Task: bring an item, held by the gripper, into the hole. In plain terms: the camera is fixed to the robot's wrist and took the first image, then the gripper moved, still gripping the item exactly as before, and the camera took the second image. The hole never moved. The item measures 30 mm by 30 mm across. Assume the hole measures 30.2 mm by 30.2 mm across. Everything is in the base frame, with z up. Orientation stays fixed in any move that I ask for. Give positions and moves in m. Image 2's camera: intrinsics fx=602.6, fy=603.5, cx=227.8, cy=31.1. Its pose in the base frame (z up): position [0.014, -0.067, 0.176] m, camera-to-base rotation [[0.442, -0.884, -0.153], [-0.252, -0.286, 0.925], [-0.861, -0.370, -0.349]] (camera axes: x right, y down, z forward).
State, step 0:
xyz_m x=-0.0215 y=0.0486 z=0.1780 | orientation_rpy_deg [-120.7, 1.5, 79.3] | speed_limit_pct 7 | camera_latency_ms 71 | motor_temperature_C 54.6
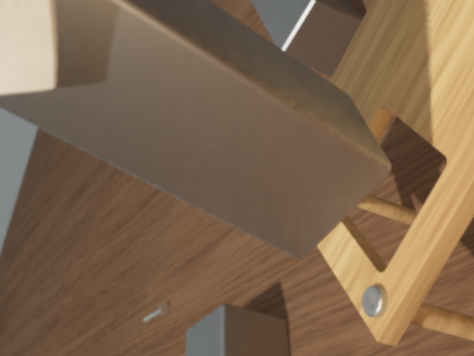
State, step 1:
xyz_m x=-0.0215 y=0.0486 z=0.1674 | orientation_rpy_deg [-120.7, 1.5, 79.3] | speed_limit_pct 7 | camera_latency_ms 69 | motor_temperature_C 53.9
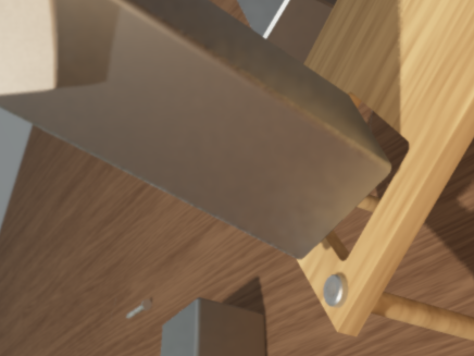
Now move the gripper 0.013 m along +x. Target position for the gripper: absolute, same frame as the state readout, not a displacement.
x=-0.0085 y=0.0486 z=0.1674
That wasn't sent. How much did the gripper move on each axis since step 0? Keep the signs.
x=0.0000 y=0.0000 z=-0.0106
